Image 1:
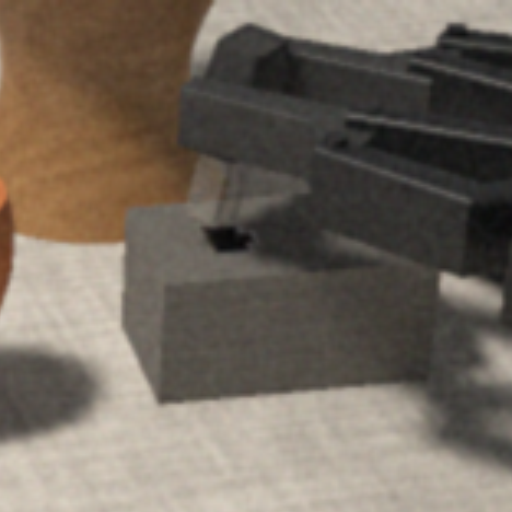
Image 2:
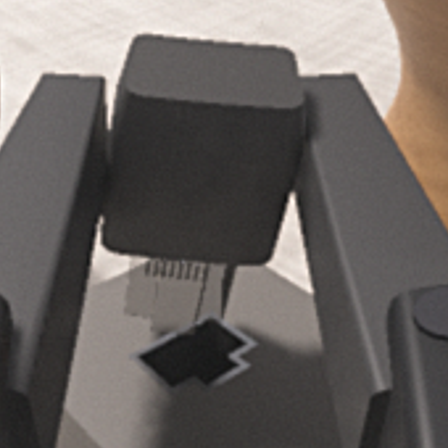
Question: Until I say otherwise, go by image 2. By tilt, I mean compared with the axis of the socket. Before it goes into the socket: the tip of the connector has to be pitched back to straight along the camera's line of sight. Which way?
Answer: Toward the lens
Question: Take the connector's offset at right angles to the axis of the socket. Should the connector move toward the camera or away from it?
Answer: toward
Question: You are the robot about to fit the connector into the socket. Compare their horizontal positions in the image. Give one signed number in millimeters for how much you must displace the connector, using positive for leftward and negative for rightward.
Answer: -2.3 mm
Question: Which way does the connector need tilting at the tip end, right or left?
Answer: Right
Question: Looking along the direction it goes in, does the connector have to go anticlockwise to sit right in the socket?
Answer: Yes
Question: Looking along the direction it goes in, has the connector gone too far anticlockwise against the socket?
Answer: No
